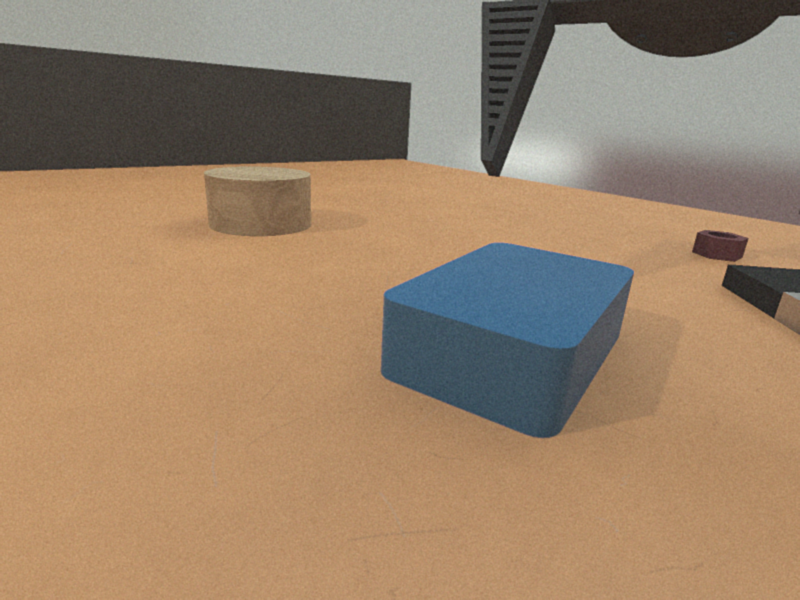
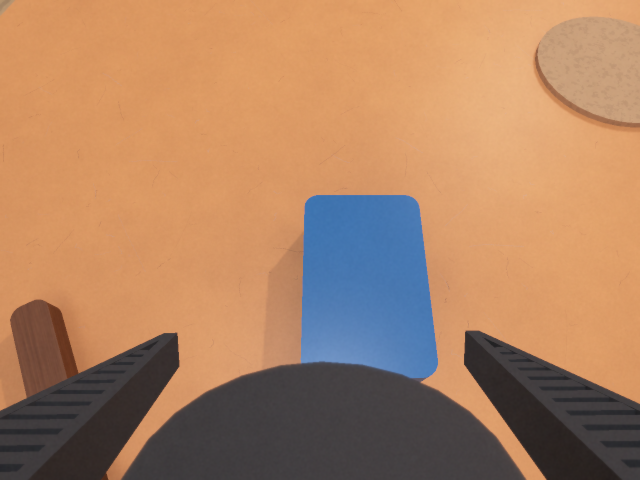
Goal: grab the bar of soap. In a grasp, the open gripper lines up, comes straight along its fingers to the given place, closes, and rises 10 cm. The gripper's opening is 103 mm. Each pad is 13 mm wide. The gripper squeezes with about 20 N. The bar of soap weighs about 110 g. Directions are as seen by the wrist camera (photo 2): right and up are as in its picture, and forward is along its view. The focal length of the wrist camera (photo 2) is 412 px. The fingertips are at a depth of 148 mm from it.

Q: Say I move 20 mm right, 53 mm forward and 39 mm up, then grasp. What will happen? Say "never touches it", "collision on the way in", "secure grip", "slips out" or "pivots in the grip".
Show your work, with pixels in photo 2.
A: Open fingertips: (256, 242) and (467, 240)
Their height above the table: 27 mm
Way in: clear.
The fingers overlap it by 4 mm from their tips.
Width at the pads: 58 mm
Once gripped, the pads press on it head-on.
Weight: about 110 g
Center of mass: (362, 286)
The pads can hold that.
Answer: secure grip
